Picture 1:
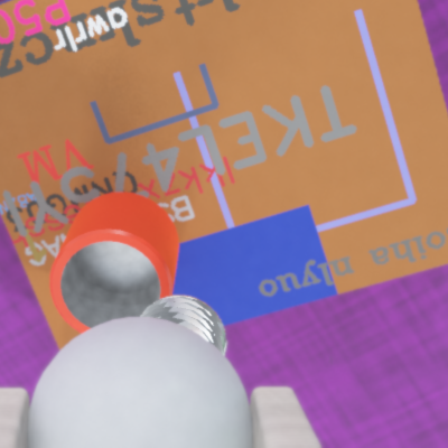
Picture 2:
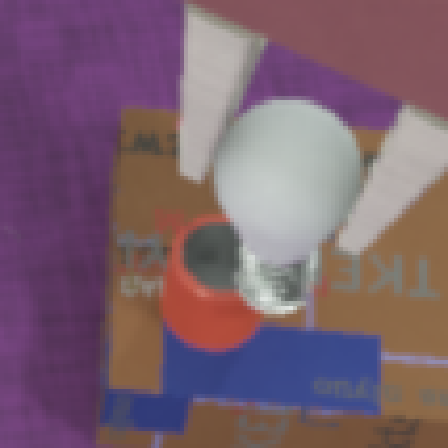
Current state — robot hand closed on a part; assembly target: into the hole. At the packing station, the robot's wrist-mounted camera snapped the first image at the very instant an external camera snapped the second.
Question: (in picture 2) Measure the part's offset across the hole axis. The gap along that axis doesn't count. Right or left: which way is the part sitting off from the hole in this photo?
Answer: right
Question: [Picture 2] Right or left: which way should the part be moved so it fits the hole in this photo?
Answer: left
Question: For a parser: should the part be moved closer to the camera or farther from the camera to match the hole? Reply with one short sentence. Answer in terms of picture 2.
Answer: It should be moved farther from the camera.
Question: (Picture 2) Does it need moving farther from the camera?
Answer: Yes.
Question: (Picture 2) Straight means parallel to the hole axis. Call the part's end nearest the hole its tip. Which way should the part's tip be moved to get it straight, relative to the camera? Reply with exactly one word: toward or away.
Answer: away
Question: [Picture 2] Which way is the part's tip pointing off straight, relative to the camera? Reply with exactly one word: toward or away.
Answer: toward
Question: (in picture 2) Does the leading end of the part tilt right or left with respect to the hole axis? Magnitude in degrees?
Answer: right, 4.9°
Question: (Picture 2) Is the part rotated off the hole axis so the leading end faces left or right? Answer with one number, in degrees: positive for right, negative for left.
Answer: 4.9
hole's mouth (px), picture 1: (110, 288)
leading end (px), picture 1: (181, 337)
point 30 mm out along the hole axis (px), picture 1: (70, 420)
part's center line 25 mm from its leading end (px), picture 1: (141, 427)
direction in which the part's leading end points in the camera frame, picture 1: [0.21, -0.18, 0.96]
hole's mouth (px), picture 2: (223, 256)
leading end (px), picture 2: (273, 286)
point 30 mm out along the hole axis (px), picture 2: (248, 149)
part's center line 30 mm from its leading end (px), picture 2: (290, 153)
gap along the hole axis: 4 mm
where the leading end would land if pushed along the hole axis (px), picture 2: (269, 300)
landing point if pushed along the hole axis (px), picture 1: (183, 321)
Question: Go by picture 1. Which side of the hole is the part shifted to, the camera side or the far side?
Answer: The far side, 3 mm.
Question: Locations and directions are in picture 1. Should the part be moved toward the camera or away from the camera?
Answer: toward the camera
